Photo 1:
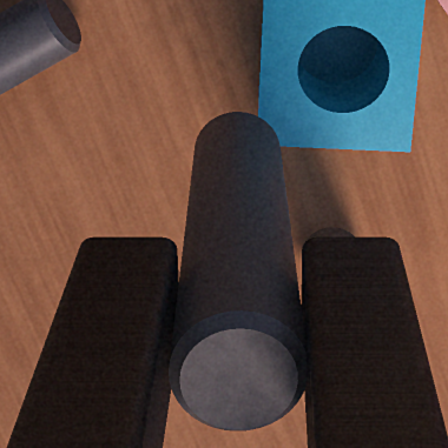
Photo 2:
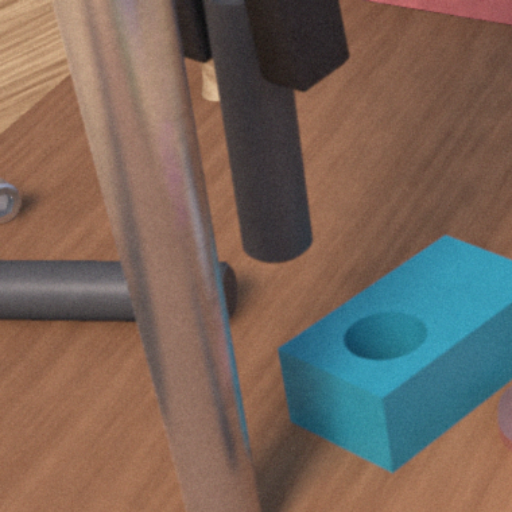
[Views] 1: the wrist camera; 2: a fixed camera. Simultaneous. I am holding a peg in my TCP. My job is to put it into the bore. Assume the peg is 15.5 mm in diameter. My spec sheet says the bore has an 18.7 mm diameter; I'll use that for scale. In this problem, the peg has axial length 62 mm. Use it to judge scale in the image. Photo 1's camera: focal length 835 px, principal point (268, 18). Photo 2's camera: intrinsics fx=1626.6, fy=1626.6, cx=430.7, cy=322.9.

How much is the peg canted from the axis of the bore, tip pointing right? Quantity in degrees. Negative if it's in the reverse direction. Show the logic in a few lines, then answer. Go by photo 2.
Tip at (278, 247)
50 mm back along its center line: (248, 39)
If it were straight, that would be at (242, 37)
The difference has a component of 6.2 px right
At about 4.98 px/mm, that's 6.2 / 4.98 = 1.2 mm
Its tail end leans asin(1.2 / 50) = 1° that way, so its tip points left
=> -1
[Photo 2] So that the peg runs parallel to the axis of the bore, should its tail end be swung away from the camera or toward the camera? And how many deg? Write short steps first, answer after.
If it were straight, the peg would be seen about 59° from end-on
It's seen about 58° from end-on
Its tail end leans 59 - 58 = 1° toward the camera, so its tip points away from the camera
=> 1° away
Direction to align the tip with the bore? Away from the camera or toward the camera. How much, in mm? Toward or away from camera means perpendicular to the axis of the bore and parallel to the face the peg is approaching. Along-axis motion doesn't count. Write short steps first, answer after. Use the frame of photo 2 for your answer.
Photo 2: tip at (278, 247), bore at (385, 335)
Photo 1: tip at (237, 149), bore at (343, 69)
Let g be the gap along the axis, d the offset away from photo 2's camera, and s the offset to the right in photo 2
s ≈ -20.4 mm
In photo 2 it looks 22.3 mm out along the axis: 0.82 g + 0.56 d + 0.02 s = 22.3
In photo 1 it looks 8.7 mm out along the axis: 0.32 g - 0.82 d - 0.47 s = 8.7
Solving: g = 21.3 mm, d = 9.4 mm
=> 9.4 mm toward
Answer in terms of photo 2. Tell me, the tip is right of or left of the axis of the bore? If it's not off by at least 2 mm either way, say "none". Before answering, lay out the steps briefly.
Tip at (278, 247), bore at (385, 335)
Gap along the axis ≈ 21.1 mm
Pushed straight in, it lands at (292, 326)
Its miss has a component of 90.9 px left
Scale that way ≈ 4.46 px/mm
Offset = 90.9 / 4.46 = 20.4 mm
=> Left
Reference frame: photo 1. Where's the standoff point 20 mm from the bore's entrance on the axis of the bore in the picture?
(353, 104)
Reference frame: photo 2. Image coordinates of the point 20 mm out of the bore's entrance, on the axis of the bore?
(375, 259)
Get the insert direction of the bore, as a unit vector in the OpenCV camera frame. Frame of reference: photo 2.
[0.09, 0.82, 0.56]
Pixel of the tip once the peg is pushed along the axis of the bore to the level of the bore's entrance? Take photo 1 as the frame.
(241, 107)
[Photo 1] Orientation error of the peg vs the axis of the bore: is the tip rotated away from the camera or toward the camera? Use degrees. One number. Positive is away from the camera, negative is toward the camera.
0
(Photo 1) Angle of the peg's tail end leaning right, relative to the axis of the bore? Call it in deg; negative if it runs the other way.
2
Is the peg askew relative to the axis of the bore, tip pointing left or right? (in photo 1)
Left
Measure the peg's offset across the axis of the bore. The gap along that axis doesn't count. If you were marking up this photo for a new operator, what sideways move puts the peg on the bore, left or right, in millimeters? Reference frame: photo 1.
Right, 21.5 mm
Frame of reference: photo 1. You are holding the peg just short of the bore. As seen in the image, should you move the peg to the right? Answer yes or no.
Yes
